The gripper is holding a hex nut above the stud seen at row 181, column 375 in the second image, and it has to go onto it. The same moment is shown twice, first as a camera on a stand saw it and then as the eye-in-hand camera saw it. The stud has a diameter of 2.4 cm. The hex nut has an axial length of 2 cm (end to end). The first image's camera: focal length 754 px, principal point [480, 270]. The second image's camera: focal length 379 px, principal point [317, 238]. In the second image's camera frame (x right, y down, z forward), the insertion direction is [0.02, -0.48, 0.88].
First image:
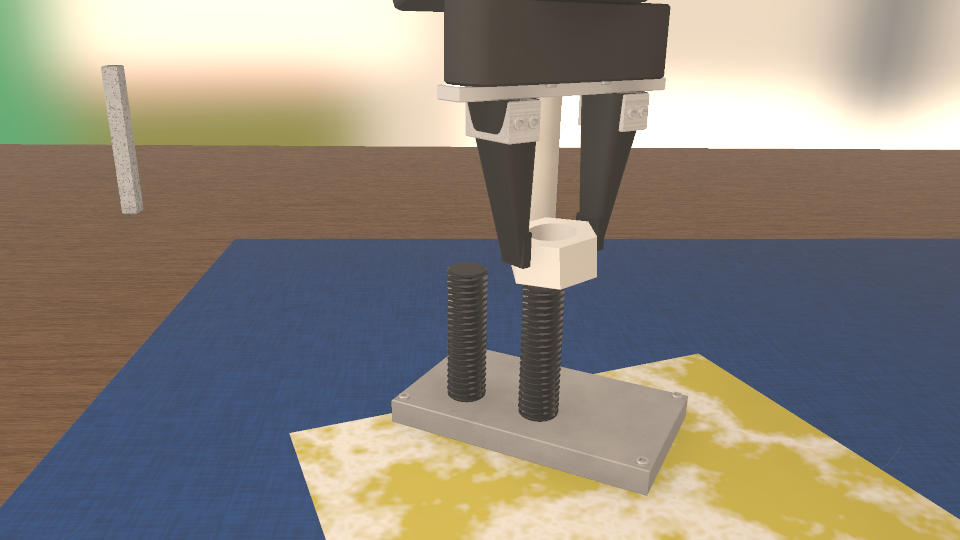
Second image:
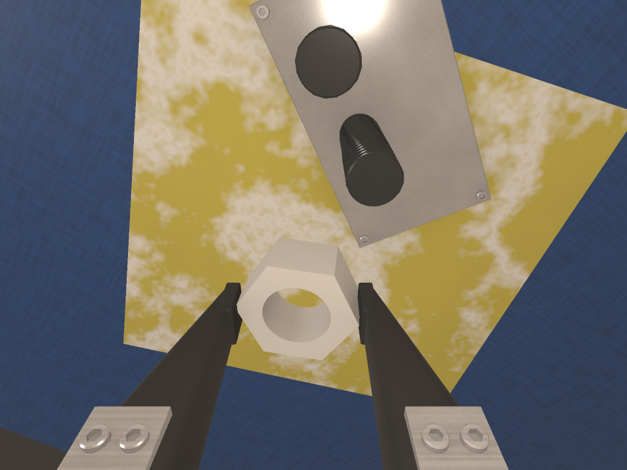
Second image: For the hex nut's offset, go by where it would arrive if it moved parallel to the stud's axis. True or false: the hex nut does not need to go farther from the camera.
True

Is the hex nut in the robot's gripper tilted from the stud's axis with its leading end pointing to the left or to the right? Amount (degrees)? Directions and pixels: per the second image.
Right, 5°

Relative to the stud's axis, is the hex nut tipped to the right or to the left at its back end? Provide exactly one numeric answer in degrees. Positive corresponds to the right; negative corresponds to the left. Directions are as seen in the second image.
-5
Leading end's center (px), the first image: [553, 271]
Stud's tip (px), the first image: [543, 282]
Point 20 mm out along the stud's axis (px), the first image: [545, 247]
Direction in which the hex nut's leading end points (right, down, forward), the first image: [0.06, 0.92, 0.38]
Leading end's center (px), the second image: [304, 282]
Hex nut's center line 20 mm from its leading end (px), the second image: [296, 315]
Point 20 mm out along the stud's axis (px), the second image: [381, 200]
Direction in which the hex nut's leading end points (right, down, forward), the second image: [0.11, -0.47, 0.87]
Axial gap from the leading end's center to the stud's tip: 22 mm
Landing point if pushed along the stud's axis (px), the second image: [306, 254]
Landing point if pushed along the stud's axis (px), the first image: [551, 314]

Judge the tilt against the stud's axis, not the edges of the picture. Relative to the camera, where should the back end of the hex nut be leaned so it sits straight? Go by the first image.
Away from the camera
